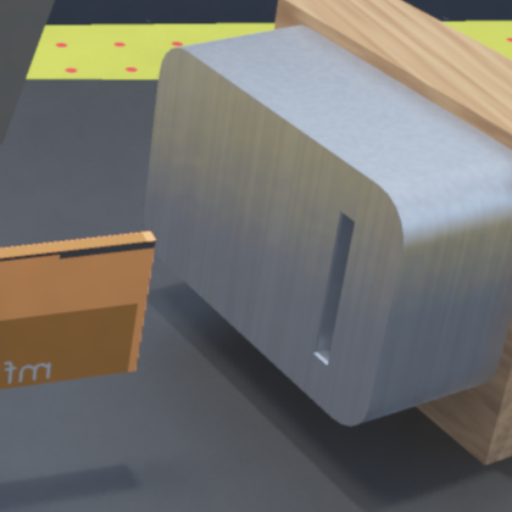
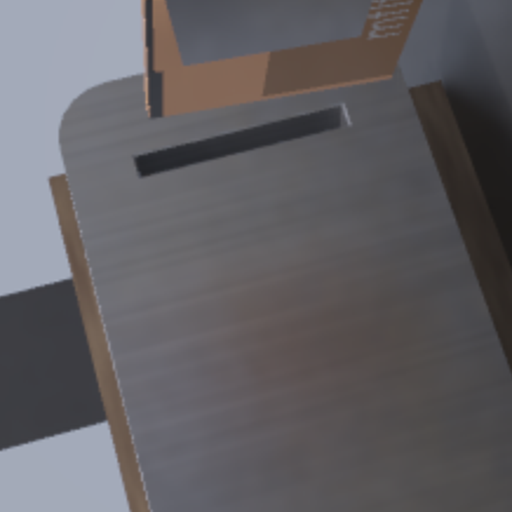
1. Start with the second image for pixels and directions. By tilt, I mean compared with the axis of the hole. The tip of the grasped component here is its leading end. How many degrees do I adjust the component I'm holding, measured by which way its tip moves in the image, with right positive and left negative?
3°

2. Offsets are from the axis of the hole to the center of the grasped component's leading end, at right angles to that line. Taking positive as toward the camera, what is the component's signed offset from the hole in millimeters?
+8.3 mm

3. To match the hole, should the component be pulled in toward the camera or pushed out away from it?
Pushed out

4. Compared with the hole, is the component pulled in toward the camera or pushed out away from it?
Pulled in

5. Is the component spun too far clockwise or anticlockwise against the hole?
clockwise

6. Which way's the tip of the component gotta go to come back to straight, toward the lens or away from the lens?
Toward

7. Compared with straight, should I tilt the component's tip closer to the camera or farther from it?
Closer to the camera.

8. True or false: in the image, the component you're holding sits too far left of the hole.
False

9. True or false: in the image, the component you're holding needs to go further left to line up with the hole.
True

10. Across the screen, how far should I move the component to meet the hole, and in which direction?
2.8 mm to the left
